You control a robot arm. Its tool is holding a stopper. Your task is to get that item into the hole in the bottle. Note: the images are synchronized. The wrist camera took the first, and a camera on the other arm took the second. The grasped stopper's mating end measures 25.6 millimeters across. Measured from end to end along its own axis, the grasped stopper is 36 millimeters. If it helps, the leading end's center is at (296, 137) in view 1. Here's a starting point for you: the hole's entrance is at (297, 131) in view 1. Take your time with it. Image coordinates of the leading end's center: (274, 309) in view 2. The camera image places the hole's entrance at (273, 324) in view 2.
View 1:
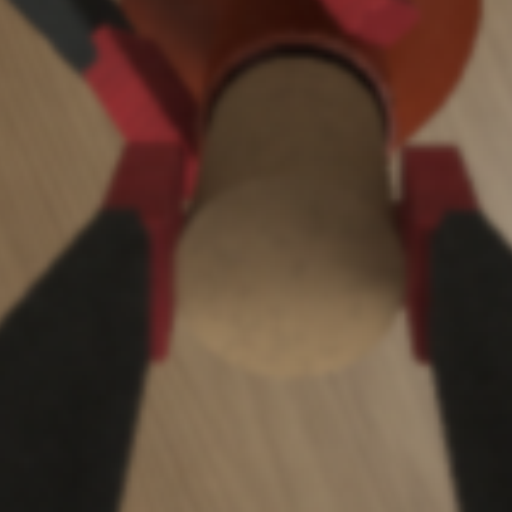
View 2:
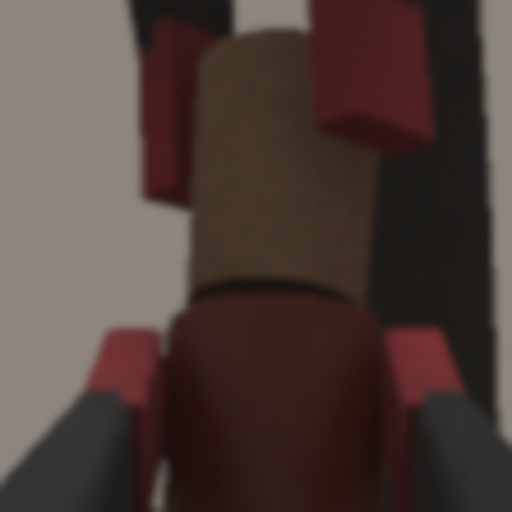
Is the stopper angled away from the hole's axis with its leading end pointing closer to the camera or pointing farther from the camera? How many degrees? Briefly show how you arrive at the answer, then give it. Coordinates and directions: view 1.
If it were straight, the stopper would be seen about 22° from end-on
It's seen about 27° from end-on
Its rear end leans 27 - 22 = 5° farther from the camera, so its leading end points closer to the camera
So: closer, 5°
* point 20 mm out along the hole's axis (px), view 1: (295, 189)
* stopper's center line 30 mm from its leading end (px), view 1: (291, 252)
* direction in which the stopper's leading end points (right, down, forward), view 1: [0.00, -0.39, 0.92]
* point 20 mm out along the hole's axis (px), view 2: (273, 187)
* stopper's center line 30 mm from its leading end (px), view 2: (288, 113)
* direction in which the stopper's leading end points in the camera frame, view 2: [-0.07, 0.91, -0.40]
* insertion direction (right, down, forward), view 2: [0.00, 0.94, -0.35]
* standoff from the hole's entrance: 2.2 mm
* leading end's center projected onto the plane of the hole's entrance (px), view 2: (274, 324)
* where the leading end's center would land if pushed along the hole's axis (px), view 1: (296, 131)
